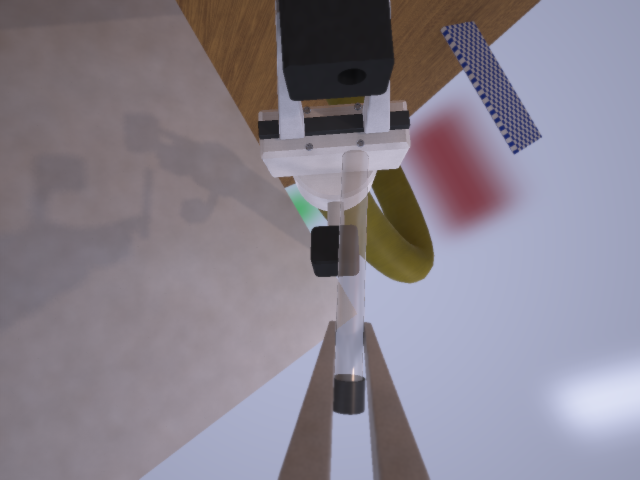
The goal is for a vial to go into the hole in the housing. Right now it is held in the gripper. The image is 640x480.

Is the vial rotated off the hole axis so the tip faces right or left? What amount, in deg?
Right, 6°
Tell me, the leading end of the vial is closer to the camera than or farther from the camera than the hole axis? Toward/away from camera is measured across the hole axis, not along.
Farther
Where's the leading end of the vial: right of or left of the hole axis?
Left
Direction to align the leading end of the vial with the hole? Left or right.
Right
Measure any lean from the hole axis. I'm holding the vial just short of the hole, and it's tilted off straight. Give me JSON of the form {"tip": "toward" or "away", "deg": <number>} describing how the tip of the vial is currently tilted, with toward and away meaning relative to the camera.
{"tip": "away", "deg": 3}
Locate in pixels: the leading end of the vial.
(355, 154)
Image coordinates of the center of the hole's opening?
(351, 77)
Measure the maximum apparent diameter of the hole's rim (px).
30 px
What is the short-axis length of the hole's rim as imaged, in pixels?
16 px
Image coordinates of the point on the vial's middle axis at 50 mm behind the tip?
(351, 289)
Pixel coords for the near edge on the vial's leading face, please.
(355, 149)
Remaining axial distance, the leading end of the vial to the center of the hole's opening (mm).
26.4 mm
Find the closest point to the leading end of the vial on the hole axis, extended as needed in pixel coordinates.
(357, 147)
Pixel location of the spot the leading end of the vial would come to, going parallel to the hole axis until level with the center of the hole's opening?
(350, 86)
